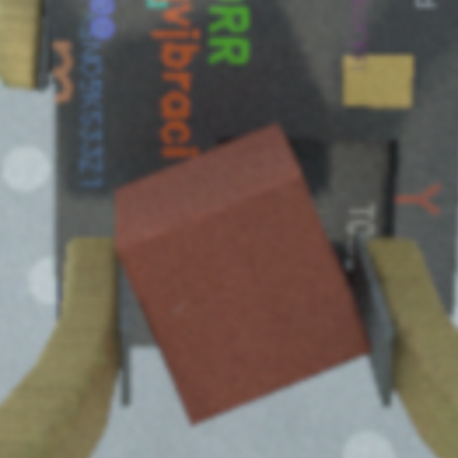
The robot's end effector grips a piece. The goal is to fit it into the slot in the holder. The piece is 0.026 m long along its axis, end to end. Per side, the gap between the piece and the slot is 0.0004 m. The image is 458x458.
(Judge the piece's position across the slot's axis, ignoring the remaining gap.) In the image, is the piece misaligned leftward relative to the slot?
Yes
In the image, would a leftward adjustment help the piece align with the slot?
No
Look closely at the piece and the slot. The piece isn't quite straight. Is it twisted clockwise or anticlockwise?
anticlockwise
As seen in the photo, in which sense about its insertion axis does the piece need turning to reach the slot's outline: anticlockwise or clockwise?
clockwise
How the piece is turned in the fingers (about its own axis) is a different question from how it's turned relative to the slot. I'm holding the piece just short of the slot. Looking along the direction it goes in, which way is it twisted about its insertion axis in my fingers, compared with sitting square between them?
Counterclockwise
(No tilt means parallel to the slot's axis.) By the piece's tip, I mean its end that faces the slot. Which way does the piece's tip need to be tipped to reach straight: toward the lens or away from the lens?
Toward the lens, by 11°.
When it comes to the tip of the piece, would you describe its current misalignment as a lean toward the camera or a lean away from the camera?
Away
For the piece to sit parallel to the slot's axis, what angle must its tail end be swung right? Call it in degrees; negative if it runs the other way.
-3
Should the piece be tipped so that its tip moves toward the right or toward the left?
Its tip should move toward the right.
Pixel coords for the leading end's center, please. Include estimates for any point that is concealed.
[229, 235]
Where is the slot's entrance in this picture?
[305, 222]
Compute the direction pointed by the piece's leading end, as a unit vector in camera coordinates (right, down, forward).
[0.00, -0.07, 1.00]
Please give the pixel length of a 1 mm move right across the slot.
9.6
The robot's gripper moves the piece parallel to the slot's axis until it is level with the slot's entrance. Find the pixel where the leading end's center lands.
[229, 224]
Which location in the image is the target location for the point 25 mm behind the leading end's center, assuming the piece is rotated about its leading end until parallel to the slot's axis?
[235, 350]
